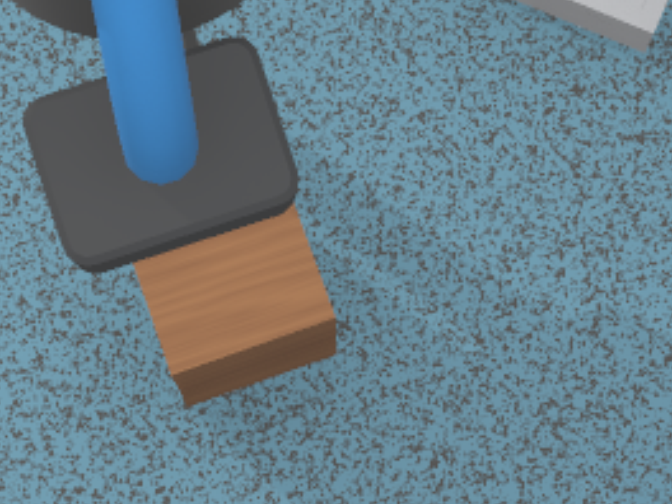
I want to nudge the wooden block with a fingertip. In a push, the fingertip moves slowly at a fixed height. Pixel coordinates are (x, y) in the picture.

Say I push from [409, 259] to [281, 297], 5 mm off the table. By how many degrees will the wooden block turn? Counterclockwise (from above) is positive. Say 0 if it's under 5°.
0
